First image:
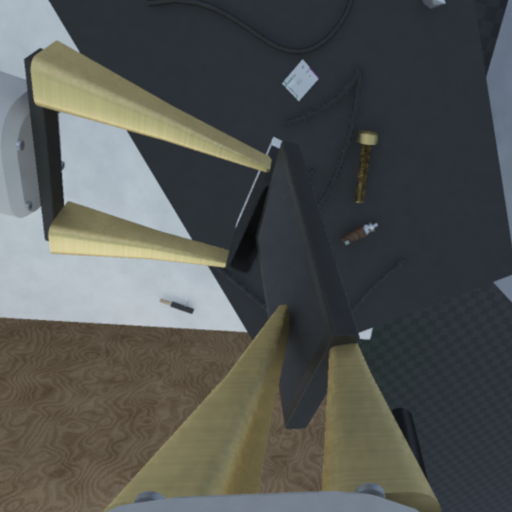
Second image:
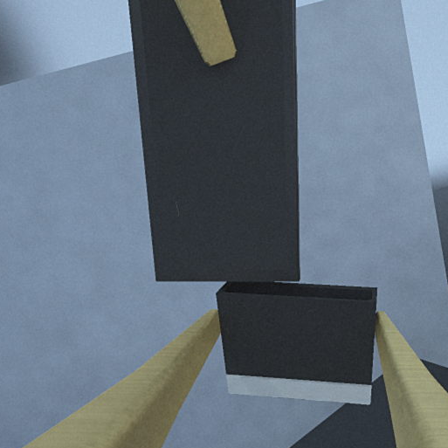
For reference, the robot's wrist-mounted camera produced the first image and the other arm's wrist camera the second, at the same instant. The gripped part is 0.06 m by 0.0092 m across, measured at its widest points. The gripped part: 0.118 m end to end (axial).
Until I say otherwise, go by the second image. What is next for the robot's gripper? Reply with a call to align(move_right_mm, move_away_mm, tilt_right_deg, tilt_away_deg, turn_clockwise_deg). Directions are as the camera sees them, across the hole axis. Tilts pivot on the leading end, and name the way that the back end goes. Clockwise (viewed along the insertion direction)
align(28.6, -8.9, -2, -13, 8)
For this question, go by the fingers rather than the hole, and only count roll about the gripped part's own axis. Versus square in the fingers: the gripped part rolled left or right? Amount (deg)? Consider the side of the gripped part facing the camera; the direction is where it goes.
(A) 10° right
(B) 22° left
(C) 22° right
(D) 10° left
B
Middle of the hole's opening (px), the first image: [256, 233]
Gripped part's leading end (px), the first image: [275, 194]
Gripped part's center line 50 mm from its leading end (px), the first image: [290, 259]
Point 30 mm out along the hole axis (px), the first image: [249, 267]
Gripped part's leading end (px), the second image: [230, 280]
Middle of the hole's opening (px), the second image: [298, 290]
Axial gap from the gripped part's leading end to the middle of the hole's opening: 2.8 mm
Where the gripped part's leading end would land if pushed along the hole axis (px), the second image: [230, 286]
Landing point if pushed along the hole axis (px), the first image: [276, 192]
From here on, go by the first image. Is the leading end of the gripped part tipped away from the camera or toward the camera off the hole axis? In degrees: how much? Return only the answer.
Toward, 1°
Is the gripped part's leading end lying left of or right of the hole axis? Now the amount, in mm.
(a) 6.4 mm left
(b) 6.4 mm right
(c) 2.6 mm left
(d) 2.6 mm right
b
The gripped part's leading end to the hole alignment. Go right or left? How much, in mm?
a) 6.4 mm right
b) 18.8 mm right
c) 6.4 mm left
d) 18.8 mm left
c
